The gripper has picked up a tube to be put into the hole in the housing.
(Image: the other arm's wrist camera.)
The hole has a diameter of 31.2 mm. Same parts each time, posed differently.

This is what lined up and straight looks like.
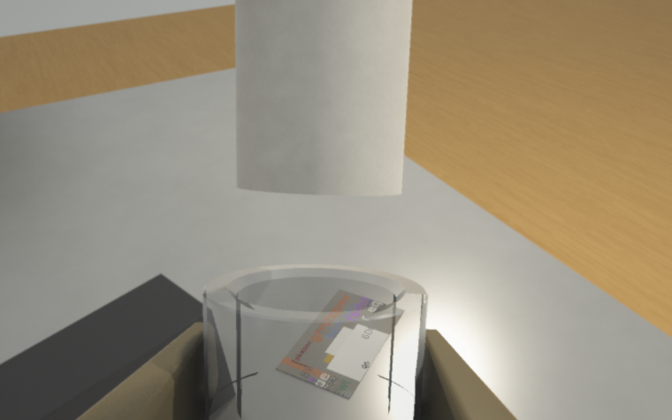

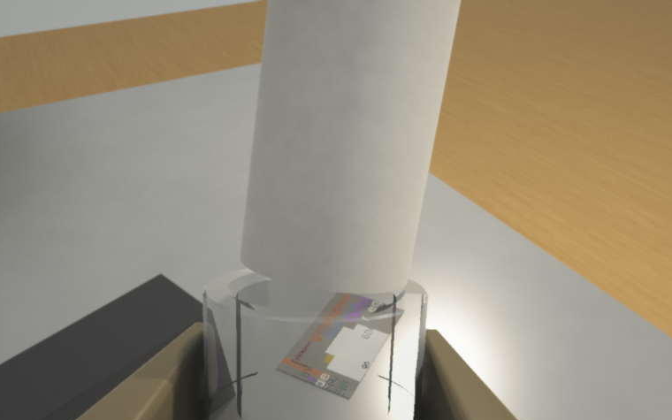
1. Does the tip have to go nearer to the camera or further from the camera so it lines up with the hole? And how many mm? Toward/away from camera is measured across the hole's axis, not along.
further, 5 mm
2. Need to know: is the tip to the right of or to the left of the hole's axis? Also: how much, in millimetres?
right, 1 mm
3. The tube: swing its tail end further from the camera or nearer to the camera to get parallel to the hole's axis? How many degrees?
further, 2 deg
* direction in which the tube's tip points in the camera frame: [-0.16, 0.96, 0.23]

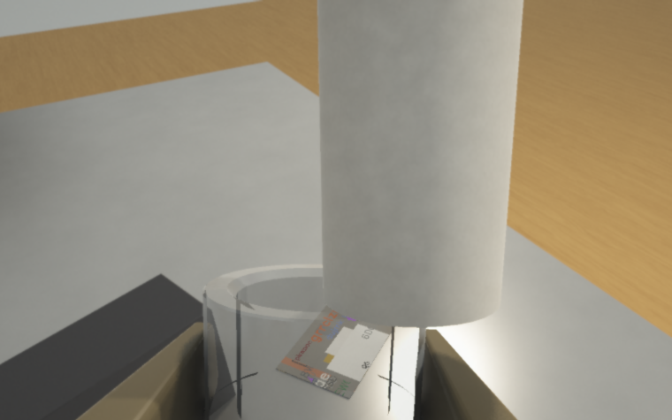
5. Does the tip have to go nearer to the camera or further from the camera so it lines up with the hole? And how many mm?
further, 10 mm
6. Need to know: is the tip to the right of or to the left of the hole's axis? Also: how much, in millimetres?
right, 17 mm
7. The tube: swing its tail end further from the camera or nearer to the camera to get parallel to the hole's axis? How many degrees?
further, 3 deg
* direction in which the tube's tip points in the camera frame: [0.00, 0.97, 0.26]
